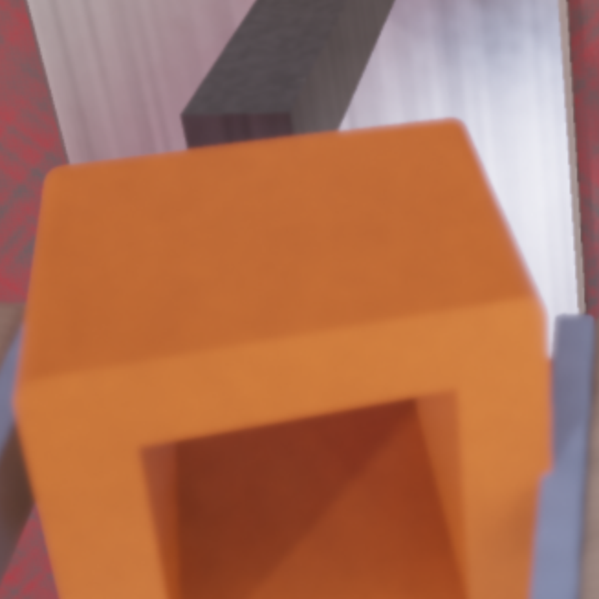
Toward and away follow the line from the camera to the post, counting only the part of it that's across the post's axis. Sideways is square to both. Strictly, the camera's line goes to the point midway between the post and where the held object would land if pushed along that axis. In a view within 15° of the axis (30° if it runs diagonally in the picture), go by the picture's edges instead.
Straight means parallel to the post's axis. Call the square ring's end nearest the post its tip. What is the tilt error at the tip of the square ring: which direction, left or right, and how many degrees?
Left, 16°
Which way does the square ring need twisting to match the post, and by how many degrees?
Counterclockwise, 3°
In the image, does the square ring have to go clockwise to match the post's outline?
No.
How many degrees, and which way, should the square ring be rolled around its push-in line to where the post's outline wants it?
3° counterclockwise.
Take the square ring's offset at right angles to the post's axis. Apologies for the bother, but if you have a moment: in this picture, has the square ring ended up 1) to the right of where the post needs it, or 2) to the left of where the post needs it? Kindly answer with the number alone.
1
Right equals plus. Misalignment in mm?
5.9 mm
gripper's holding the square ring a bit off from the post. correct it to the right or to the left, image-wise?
to the left
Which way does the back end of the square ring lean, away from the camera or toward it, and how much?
Toward the camera, 10 degrees.
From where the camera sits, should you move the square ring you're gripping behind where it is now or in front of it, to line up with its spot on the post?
Behind
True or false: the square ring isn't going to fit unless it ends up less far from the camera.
False
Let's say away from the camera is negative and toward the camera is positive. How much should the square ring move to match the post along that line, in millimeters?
-4.9 mm
